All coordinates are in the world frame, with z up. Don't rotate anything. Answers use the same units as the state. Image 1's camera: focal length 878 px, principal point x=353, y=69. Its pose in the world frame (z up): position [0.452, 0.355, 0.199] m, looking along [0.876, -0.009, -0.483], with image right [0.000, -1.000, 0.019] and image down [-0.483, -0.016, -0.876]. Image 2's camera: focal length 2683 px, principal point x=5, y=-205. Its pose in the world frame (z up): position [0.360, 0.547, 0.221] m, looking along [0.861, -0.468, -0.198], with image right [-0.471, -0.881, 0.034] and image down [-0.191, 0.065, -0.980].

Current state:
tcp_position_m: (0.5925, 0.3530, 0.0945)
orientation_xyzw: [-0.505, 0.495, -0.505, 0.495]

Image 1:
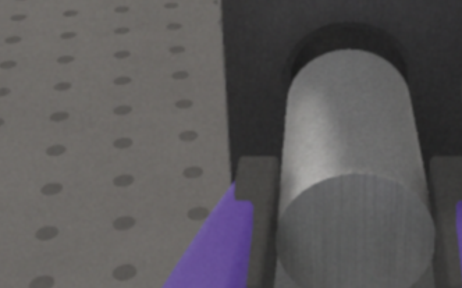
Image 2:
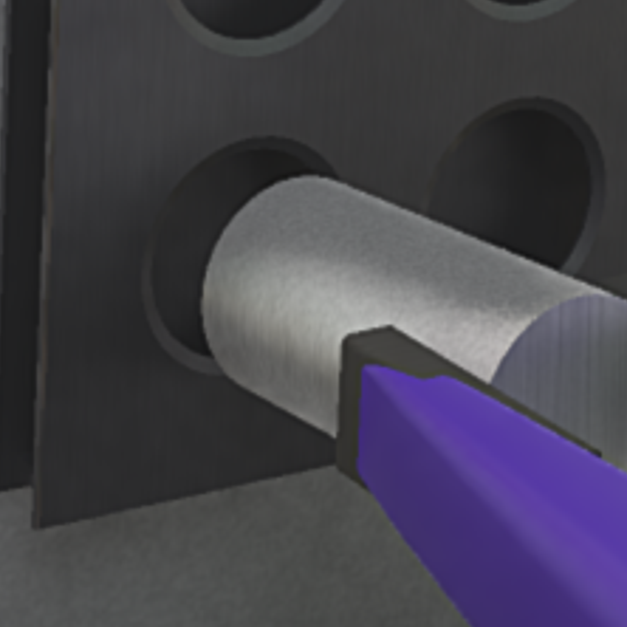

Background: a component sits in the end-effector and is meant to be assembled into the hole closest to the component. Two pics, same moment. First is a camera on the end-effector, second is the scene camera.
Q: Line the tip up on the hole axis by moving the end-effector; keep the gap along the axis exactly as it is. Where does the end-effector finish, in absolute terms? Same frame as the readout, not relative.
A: (0.5925, 0.3529, 0.0946)
